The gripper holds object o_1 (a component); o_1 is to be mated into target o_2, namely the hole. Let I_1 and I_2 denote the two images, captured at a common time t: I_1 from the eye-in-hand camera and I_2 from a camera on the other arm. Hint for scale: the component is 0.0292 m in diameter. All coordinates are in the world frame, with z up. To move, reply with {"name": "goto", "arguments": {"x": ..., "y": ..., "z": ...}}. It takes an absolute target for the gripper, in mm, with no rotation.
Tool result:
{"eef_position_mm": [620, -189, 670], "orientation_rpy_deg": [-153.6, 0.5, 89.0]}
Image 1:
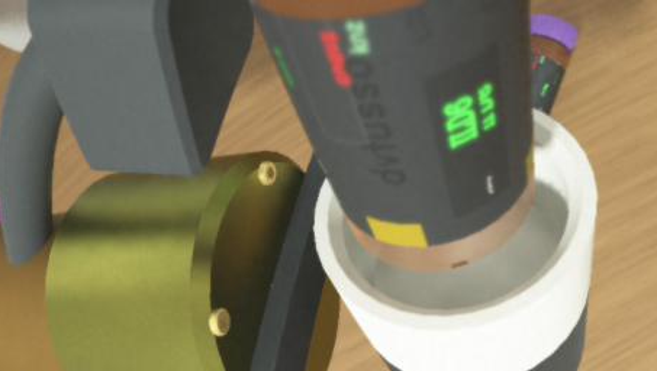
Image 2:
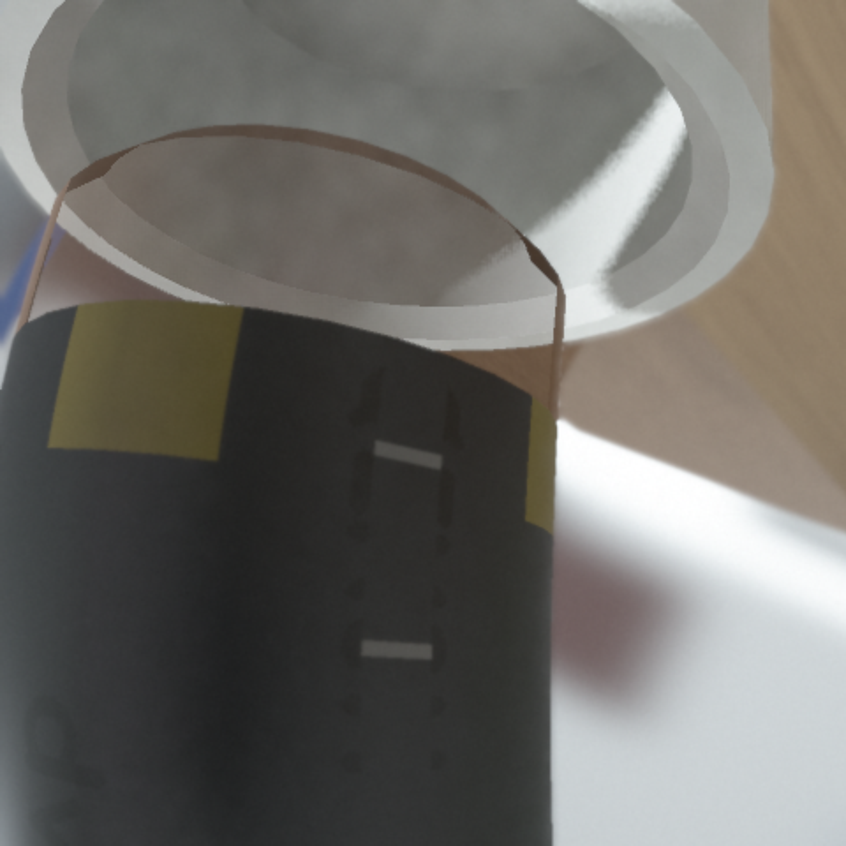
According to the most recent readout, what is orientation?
[-153.6, 0.5, 89.0]

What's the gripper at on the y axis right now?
-189
